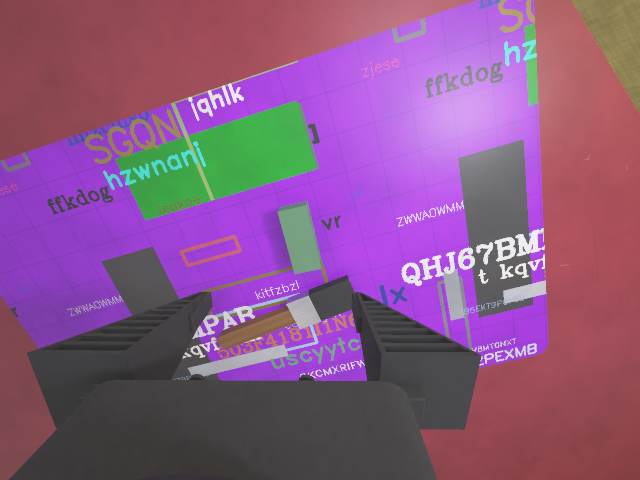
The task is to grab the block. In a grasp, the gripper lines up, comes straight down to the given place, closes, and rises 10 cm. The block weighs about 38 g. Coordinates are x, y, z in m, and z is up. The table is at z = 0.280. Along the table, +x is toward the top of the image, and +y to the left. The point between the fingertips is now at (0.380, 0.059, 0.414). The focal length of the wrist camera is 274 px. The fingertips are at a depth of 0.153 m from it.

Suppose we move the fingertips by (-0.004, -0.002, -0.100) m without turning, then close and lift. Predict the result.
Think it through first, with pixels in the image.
Open fingertips: (256, 246) and (342, 247)
Their height above the table: 0.034 m
Way in: clear.
Between the pads: nothing. They close 0.009 m short of it.
Answer: The fingers miss it, and close on air.

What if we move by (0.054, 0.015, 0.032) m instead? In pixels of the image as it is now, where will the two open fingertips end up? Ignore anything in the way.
(126, 217) and (327, 218)

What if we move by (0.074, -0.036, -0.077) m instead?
(287, 158) and (391, 158)
